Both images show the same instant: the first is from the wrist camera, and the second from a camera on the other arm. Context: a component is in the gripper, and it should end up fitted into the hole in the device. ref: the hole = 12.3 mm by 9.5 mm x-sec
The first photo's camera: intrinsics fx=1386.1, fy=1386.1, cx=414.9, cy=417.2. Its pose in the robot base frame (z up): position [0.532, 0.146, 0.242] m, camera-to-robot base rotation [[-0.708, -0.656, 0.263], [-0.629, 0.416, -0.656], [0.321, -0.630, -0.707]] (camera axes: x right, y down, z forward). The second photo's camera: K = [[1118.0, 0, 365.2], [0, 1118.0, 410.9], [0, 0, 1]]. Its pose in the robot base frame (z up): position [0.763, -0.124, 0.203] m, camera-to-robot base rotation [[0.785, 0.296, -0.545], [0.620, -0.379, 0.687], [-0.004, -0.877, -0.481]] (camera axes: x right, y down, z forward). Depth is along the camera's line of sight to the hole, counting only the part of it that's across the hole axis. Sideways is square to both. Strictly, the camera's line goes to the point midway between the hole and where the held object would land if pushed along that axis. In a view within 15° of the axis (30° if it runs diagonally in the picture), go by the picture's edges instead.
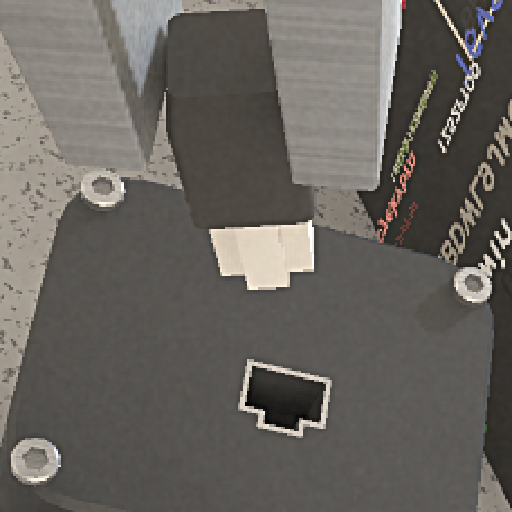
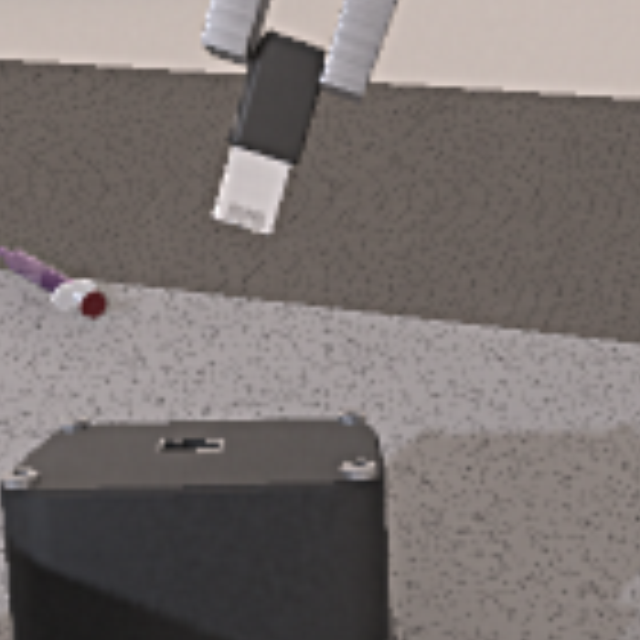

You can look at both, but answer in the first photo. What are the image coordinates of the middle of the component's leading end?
(267, 251)
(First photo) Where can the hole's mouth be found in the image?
(285, 394)
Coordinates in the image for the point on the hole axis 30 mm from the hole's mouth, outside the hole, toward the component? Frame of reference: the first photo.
(333, 308)
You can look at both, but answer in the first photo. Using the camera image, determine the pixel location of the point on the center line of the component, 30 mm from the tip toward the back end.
(237, 102)
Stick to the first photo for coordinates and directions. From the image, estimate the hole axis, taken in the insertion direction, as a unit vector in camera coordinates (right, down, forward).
[-0.30, 0.39, 0.87]
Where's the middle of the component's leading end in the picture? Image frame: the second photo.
(241, 225)
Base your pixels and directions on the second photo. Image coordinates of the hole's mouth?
(190, 445)
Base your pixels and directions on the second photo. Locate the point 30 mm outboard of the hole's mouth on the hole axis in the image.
(183, 304)
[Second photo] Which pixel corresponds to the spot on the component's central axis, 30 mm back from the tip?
(282, 82)
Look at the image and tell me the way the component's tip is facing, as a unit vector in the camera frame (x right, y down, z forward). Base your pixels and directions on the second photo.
[-0.30, 0.94, 0.17]
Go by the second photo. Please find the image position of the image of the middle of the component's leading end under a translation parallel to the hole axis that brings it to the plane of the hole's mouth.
(249, 440)
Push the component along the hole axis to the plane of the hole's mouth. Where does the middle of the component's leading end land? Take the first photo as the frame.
(206, 395)
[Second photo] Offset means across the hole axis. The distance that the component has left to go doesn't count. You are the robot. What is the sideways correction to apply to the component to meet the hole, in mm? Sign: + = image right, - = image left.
-13 mm
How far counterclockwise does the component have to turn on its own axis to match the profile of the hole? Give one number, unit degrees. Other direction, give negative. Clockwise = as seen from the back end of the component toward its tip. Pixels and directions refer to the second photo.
-10
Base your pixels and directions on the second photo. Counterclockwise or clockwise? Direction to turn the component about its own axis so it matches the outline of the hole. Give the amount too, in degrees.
Clockwise, 10°
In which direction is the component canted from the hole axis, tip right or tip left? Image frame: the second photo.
Left
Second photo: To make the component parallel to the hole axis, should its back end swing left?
Yes
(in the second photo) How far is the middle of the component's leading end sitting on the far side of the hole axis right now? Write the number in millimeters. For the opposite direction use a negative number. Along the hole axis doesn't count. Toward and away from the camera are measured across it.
2
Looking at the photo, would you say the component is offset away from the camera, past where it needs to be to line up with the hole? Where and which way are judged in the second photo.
Yes
